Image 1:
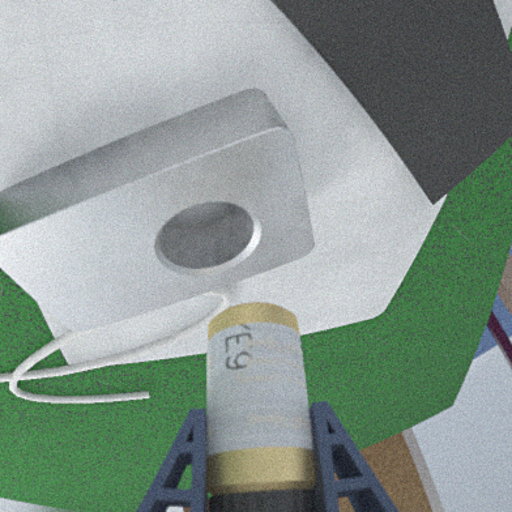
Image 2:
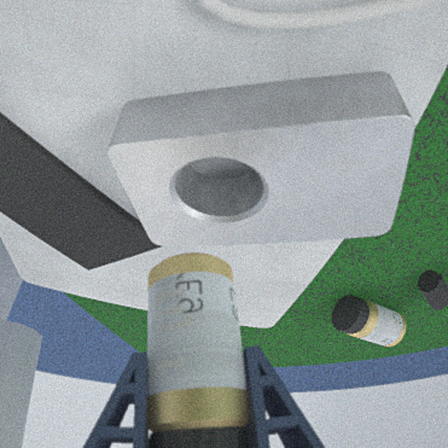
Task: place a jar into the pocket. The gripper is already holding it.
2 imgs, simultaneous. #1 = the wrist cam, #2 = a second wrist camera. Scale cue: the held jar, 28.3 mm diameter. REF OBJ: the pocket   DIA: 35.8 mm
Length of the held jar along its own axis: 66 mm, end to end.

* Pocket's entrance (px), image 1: (208, 241)
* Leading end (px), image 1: (252, 322)
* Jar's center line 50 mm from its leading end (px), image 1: (260, 481)
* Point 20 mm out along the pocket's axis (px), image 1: (220, 285)
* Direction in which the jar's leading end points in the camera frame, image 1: [0.02, -0.69, 0.73]
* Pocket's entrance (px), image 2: (218, 193)
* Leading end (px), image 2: (189, 271)
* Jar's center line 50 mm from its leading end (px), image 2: (197, 419)
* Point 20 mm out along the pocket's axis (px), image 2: (214, 235)
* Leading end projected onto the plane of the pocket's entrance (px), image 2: (201, 190)
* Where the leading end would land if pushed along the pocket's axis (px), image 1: (226, 239)
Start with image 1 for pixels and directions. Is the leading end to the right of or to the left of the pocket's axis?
Right
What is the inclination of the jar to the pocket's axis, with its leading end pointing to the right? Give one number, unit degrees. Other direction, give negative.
11
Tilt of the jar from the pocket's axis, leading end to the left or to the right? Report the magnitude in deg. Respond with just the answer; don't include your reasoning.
Right, 11 degrees
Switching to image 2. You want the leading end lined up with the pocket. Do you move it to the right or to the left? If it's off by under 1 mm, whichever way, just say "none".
Right
